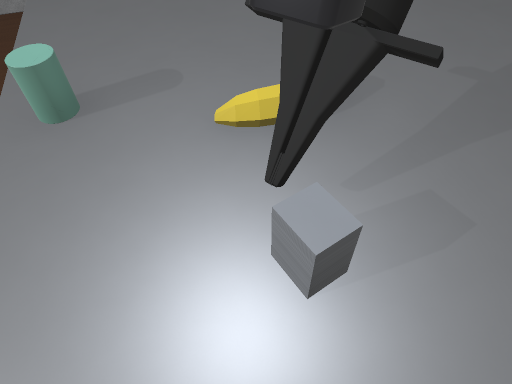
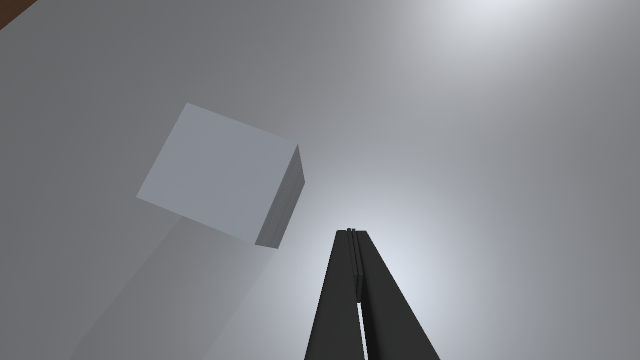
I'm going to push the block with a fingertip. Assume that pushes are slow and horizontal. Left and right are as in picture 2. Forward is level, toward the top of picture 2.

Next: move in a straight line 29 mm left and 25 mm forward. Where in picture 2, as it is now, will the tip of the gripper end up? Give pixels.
[262, 165]

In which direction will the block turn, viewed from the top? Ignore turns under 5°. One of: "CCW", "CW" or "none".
CCW
